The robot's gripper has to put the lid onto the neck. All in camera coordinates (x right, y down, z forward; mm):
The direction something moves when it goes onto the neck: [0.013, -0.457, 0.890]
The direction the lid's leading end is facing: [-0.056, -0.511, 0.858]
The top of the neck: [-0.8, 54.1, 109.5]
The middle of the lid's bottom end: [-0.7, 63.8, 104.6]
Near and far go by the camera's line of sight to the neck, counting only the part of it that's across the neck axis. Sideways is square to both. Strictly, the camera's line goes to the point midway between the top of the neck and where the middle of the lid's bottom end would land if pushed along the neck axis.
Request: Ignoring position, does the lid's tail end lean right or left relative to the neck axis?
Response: right

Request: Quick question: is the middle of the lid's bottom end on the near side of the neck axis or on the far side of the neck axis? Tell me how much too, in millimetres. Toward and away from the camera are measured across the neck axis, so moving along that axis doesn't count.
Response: 6 mm to the far side

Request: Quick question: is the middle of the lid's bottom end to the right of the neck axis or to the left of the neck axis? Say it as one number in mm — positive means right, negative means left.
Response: 0

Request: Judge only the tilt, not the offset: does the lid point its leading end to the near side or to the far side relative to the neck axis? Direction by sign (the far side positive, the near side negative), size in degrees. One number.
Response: -4
